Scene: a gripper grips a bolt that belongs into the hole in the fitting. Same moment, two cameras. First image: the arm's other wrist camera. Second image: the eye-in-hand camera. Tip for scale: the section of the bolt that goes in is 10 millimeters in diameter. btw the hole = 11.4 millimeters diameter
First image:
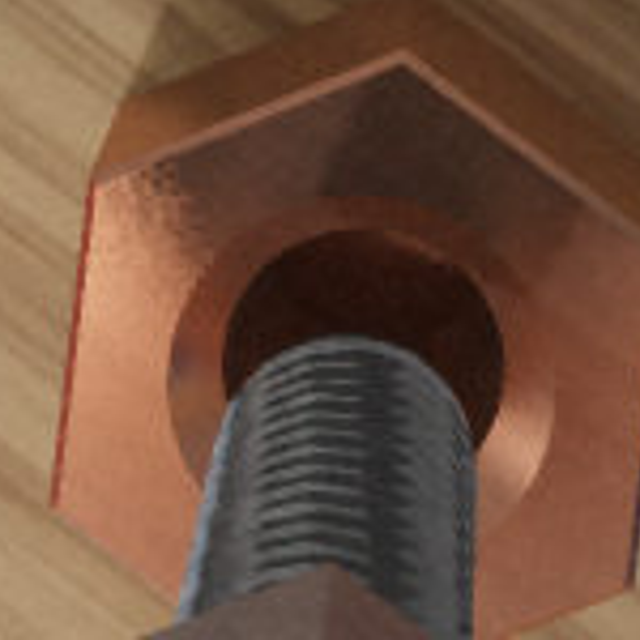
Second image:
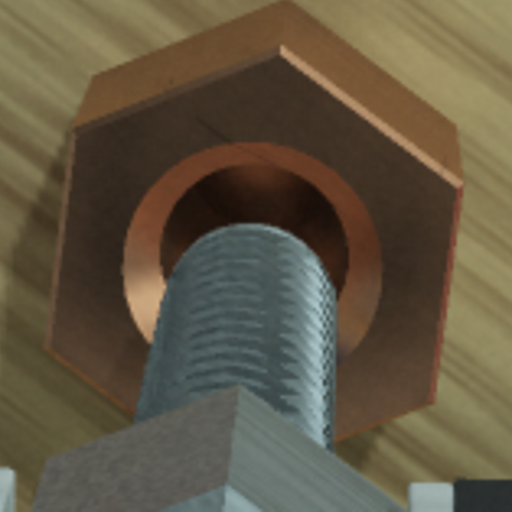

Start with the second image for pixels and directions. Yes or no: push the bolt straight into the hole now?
Yes. It's lined up and straight, so push it straight in.
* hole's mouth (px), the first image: (360, 386)
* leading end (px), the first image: (347, 457)
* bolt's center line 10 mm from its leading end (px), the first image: (332, 572)
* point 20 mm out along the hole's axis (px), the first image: (331, 611)
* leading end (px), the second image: (250, 304)
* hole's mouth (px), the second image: (252, 269)
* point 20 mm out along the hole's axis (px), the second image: (231, 426)
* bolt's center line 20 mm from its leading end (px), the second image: (227, 478)
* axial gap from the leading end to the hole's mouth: 6.1 mm
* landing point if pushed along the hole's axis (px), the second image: (255, 262)
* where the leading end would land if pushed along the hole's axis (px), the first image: (355, 396)
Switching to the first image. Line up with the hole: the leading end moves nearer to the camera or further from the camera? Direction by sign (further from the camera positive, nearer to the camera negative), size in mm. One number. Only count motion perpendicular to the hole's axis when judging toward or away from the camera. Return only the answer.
-0.4
